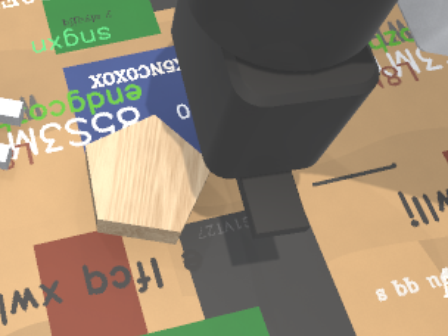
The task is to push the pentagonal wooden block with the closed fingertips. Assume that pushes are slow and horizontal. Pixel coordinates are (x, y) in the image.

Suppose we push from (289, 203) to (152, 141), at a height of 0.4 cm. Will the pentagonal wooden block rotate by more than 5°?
Yes.
